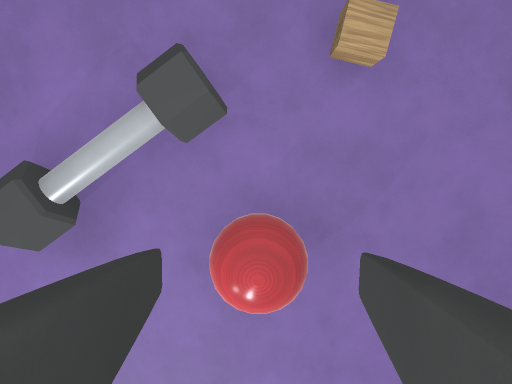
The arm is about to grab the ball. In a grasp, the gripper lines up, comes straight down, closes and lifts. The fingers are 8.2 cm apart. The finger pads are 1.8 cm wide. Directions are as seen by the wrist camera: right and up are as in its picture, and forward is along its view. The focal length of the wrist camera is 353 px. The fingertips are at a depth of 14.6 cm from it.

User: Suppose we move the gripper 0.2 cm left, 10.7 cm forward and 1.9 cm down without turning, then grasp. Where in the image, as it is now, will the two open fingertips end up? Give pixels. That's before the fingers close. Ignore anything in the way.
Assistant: (198, 263) and (312, 265)

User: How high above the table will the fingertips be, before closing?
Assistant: 3.9 cm

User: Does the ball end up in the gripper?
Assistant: Yes
